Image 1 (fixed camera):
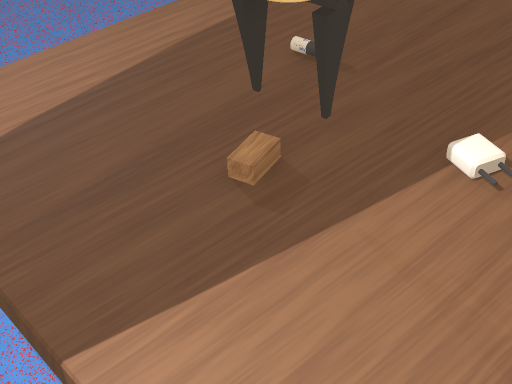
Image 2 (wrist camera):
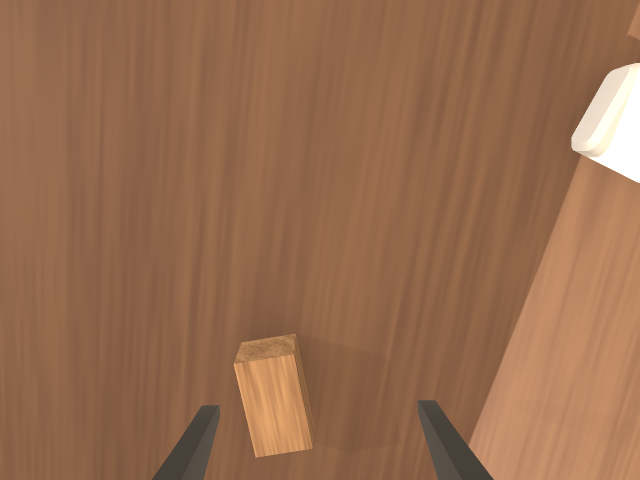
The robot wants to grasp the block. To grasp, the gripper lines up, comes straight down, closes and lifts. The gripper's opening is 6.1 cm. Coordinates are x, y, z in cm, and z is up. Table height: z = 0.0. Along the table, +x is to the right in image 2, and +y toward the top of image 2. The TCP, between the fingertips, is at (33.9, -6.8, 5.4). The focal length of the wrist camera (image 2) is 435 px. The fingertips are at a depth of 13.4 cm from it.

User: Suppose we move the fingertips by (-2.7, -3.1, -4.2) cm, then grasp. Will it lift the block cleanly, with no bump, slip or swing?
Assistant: Yes.

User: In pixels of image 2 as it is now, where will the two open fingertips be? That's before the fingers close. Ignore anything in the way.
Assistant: (178, 414) and (325, 411)

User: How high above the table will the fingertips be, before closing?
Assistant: 1.2 cm

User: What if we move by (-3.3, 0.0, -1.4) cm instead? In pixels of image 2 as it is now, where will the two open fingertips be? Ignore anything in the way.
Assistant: (129, 385) and (309, 381)

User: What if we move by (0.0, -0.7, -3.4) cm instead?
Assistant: (239, 373) and (396, 370)

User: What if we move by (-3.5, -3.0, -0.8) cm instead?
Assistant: (126, 473) and (305, 468)

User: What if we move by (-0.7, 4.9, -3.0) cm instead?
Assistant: (209, 234) and (383, 230)

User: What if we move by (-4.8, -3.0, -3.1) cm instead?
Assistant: (119, 430) and (274, 427)
